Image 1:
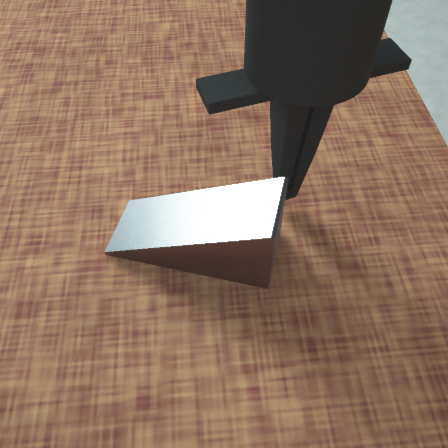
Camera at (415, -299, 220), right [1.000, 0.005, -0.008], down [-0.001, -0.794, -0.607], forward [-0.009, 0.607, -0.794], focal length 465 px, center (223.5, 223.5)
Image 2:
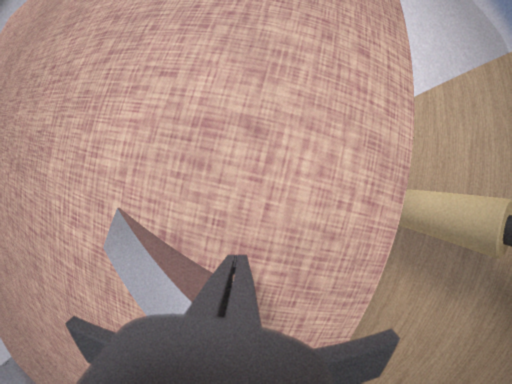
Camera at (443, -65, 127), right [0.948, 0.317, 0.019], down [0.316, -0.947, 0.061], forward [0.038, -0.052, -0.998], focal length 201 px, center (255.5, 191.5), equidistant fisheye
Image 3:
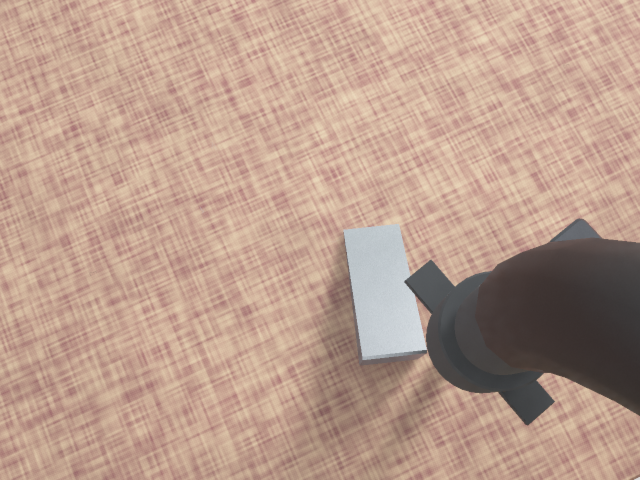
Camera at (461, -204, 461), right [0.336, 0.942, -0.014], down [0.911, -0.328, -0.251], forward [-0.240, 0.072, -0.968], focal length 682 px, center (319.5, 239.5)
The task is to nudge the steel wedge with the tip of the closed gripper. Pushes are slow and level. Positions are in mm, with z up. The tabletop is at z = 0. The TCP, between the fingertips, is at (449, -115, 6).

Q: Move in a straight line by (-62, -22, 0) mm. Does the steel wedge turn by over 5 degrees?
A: Yes

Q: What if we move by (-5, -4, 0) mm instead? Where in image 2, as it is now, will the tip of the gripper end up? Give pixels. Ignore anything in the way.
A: (228, 261)
